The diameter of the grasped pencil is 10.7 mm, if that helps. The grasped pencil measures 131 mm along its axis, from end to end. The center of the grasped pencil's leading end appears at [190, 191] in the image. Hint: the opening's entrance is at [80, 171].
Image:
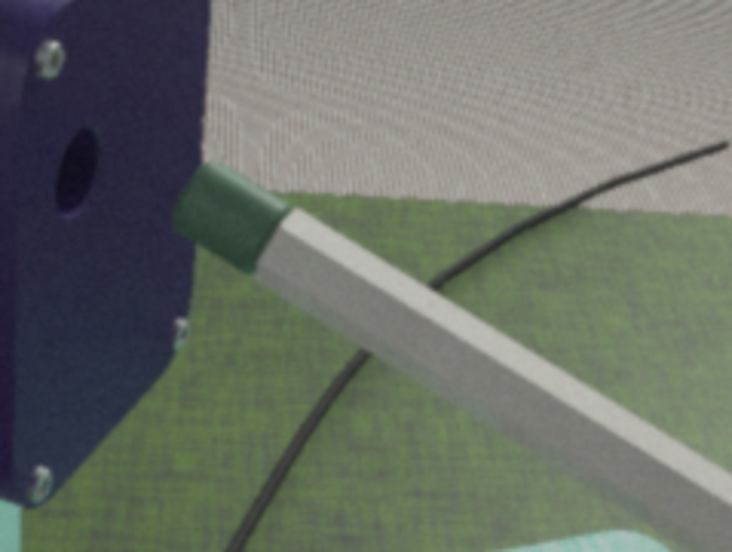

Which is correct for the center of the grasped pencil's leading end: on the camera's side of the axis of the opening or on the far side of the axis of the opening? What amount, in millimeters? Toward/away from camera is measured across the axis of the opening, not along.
7 mm to the far side
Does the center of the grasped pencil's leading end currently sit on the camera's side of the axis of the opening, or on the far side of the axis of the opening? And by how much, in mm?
7 mm to the far side
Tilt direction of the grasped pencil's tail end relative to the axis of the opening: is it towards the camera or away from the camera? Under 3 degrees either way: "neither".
away
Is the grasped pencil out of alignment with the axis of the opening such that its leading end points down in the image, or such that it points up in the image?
up
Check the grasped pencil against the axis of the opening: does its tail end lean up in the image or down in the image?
down
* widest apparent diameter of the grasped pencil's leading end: 67 px
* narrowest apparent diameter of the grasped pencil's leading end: 14 px
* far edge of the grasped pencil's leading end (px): [198, 192]
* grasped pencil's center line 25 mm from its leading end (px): [354, 292]
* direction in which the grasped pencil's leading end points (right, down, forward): [-0.85, -0.50, 0.15]
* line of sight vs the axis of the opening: 64.9 degrees
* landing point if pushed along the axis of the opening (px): [105, 168]
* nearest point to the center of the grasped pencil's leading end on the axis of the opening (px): [167, 195]
